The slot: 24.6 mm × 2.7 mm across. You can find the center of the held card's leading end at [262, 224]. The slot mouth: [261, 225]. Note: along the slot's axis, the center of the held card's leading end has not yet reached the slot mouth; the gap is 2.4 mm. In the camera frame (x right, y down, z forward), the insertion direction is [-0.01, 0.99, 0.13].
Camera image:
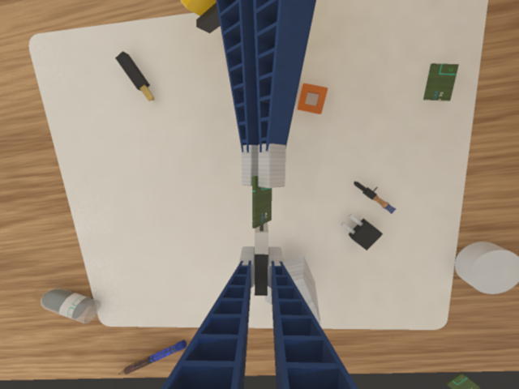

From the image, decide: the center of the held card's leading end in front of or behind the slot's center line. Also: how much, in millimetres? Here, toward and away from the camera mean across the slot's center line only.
Can't tell exactly from this view: somewhere between 13.0 mm in front and 2.0 mm in front. I'd look again from closer, or from another side.
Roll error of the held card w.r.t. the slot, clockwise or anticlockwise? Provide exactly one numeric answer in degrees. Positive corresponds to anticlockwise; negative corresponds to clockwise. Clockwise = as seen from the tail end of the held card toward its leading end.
-27
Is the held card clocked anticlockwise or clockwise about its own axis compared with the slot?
clockwise
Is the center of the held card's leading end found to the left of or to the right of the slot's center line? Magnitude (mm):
0.6 mm right
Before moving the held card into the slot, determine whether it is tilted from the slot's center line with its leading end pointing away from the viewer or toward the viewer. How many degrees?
0 degrees
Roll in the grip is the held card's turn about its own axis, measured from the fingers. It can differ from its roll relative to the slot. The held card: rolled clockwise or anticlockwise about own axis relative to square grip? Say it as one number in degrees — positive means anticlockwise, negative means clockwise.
17
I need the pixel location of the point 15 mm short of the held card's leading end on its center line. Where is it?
[262, 201]
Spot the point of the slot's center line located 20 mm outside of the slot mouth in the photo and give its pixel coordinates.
[261, 196]
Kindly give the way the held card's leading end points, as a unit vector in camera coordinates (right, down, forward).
[0.00, 0.99, 0.13]
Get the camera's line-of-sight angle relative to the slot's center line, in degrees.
75
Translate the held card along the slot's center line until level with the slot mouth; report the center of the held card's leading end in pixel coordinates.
[262, 227]
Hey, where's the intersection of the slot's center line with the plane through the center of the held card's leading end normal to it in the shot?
[261, 222]
